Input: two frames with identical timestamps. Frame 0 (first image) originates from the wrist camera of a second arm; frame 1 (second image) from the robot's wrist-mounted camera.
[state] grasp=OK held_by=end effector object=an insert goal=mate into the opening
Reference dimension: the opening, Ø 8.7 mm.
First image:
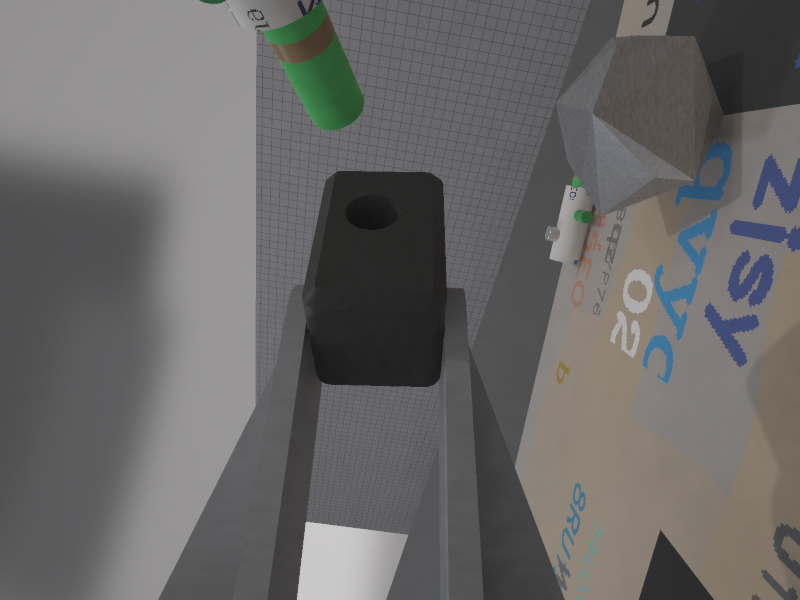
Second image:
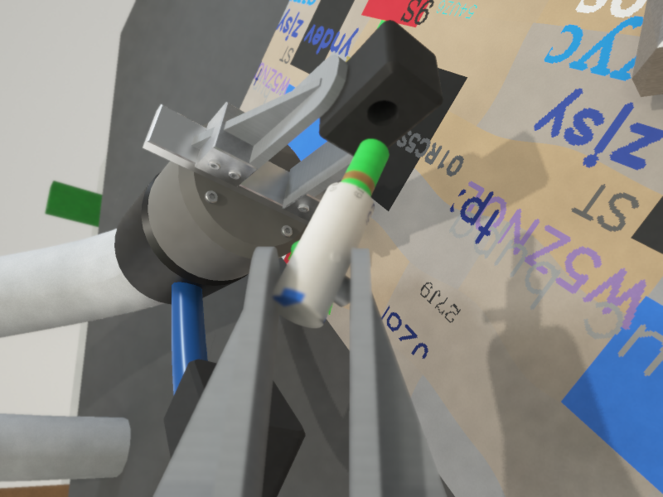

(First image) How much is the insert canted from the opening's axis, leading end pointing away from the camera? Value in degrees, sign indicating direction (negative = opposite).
12

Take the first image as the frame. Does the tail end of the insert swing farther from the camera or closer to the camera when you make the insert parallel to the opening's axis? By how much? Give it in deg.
12° farther

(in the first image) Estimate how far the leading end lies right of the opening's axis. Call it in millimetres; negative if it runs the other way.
-4

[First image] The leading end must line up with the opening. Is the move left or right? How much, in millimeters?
4 mm right

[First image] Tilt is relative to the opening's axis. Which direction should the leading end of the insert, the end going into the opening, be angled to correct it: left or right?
left

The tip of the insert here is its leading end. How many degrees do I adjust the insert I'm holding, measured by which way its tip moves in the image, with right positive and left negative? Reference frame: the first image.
-17°
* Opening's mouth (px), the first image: x=372, y=211
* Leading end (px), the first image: x=338, y=110
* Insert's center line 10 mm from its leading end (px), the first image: x=308, y=48
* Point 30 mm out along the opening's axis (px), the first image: x=362, y=11
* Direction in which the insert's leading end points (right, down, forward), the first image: [0.28, 0.47, 0.84]
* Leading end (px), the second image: x=374, y=150
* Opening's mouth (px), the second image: x=382, y=113
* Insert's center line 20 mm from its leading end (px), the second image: x=345, y=210
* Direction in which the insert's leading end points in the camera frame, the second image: [0.37, -0.78, 0.50]
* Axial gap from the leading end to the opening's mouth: 17 mm
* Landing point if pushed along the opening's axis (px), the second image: x=372, y=105
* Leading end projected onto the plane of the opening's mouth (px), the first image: x=347, y=209

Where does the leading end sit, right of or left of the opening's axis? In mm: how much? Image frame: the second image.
3 mm left

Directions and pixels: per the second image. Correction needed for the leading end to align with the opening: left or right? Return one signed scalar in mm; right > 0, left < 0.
3

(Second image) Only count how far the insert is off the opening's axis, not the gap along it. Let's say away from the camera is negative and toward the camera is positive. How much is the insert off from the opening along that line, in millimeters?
+3 mm

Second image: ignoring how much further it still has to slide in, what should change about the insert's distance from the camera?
make it farther
